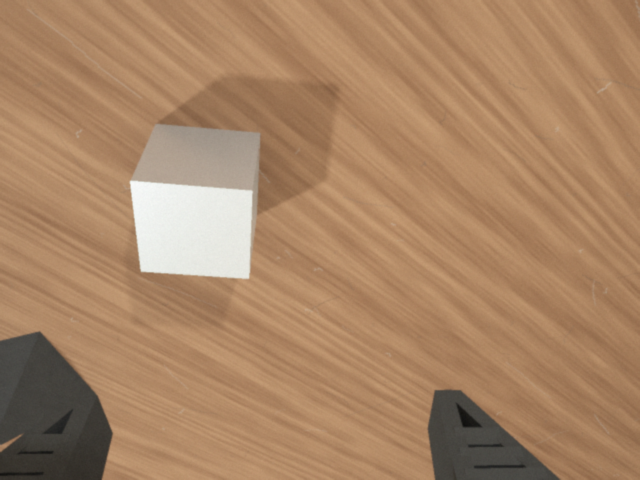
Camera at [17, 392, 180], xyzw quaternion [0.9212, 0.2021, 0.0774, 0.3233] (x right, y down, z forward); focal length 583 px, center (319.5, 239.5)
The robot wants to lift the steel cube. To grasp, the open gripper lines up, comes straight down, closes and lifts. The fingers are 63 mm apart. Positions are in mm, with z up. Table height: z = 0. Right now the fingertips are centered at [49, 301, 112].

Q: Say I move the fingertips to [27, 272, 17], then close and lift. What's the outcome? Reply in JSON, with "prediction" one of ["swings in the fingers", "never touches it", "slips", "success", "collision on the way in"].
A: {"prediction": "success"}

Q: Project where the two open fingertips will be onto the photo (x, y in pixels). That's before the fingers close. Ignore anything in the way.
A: [96, 202] and [283, 199]

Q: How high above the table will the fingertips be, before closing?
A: 17 mm
